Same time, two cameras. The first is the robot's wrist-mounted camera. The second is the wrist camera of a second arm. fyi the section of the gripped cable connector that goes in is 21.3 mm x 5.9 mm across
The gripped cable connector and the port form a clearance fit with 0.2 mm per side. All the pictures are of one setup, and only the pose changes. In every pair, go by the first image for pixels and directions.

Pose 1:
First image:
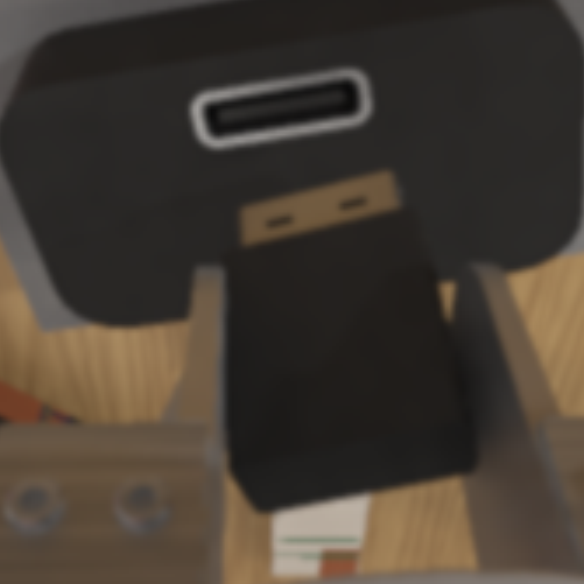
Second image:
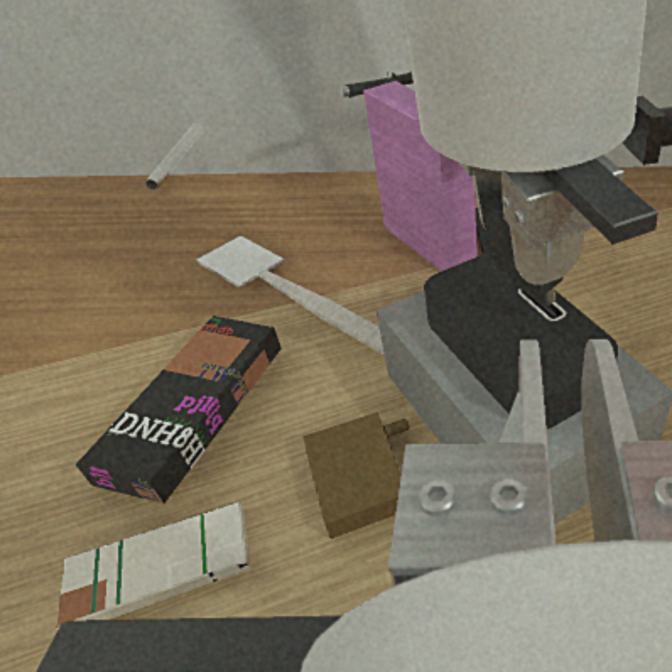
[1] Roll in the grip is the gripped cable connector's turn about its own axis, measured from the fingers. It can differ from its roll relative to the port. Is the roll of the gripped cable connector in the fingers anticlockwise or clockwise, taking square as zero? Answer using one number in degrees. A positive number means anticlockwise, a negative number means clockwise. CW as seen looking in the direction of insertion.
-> +16.7

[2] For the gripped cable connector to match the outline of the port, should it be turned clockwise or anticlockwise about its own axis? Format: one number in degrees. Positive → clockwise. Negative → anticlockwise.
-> +6.3

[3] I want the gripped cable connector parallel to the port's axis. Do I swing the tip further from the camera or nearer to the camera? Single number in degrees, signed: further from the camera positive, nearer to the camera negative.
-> +11.4

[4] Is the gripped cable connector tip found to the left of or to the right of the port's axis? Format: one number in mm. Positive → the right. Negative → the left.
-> +4.1

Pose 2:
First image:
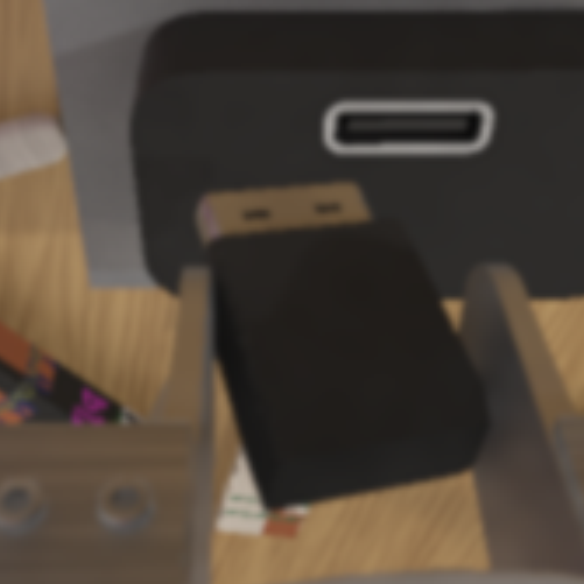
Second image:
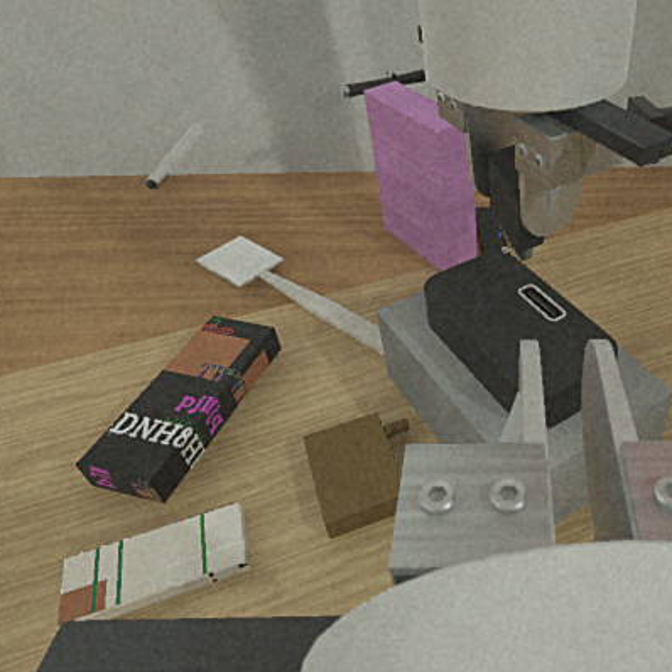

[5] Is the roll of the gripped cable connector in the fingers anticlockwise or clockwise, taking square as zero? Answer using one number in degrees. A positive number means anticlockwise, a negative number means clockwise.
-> -10.3

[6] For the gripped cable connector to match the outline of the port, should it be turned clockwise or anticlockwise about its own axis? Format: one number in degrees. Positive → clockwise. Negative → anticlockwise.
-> -8.9

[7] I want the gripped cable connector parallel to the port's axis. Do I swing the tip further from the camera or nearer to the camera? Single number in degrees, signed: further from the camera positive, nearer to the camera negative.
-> +12.8

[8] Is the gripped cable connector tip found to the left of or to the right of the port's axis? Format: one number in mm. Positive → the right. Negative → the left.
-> -18.7

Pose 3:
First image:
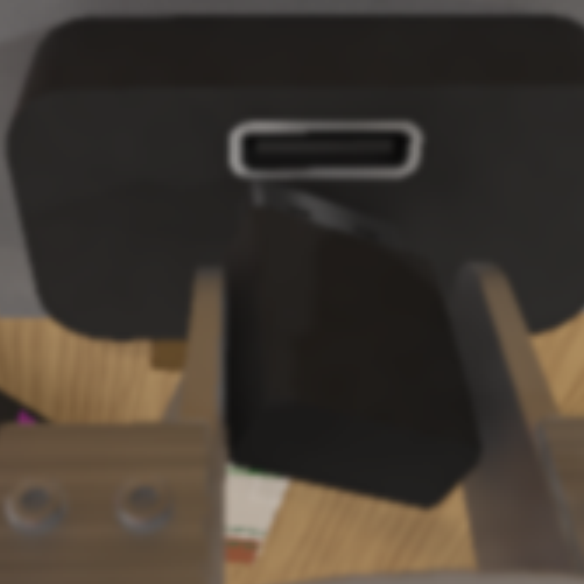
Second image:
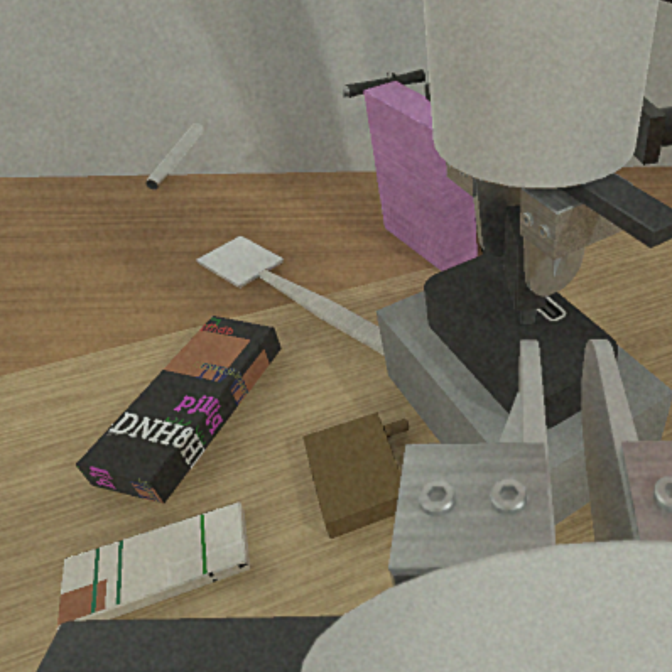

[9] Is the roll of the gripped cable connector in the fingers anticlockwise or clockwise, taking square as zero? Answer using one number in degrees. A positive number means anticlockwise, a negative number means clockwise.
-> -24.8

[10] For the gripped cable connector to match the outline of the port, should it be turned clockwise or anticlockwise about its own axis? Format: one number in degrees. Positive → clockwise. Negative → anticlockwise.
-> -24.8

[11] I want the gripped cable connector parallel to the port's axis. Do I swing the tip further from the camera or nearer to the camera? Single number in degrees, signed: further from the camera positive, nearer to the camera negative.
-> 0.0

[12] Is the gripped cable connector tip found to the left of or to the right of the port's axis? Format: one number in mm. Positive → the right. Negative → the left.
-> -1.7

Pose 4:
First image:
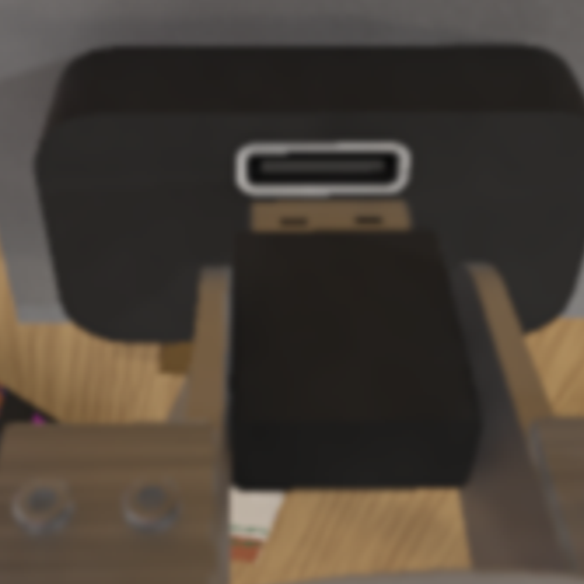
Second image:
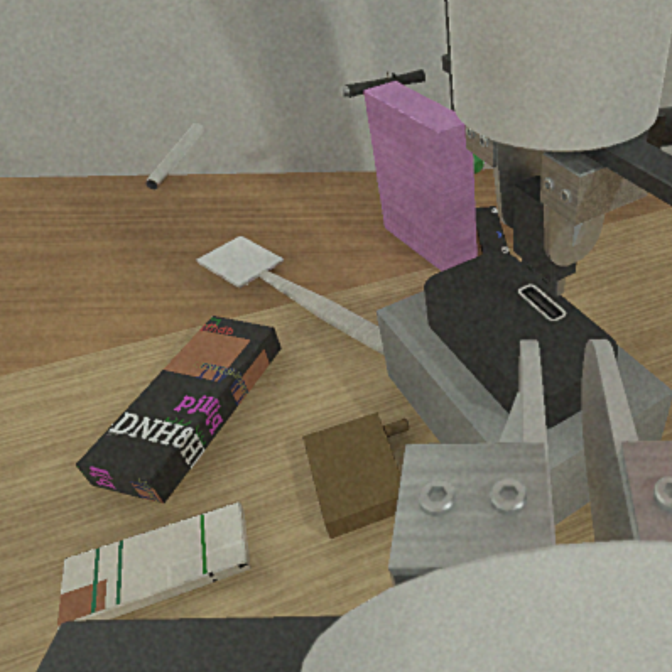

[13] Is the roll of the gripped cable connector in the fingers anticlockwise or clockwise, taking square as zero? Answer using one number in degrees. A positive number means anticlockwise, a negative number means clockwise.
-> 0.0

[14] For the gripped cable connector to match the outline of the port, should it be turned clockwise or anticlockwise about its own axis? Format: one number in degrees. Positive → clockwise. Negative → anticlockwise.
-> 0.0

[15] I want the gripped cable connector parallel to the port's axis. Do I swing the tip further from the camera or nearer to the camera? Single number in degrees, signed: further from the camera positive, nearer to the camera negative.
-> 0.0

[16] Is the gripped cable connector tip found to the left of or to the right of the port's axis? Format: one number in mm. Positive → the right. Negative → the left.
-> 0.0

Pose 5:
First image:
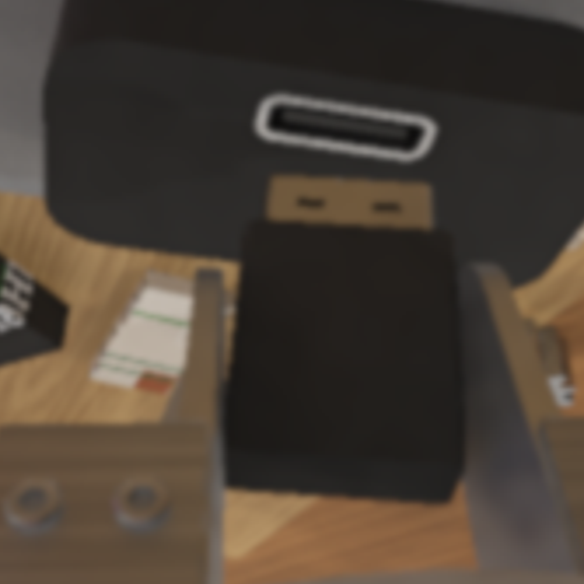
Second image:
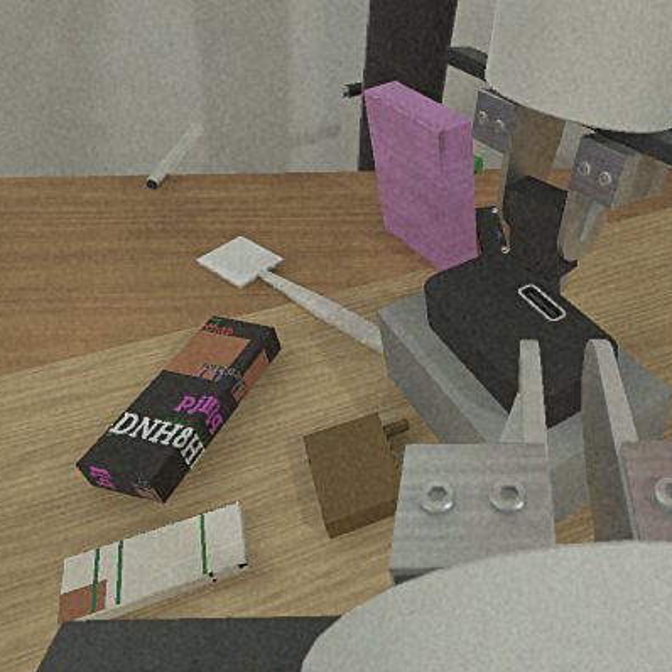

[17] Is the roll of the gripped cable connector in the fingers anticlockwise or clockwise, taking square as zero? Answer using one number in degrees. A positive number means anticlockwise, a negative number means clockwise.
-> +0.3

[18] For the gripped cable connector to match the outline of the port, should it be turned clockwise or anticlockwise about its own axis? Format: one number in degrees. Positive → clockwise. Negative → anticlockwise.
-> +10.7

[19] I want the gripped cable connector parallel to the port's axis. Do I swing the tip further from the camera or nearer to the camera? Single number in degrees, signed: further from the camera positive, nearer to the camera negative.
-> +0.5

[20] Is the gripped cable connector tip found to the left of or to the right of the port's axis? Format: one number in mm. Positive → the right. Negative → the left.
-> 0.0
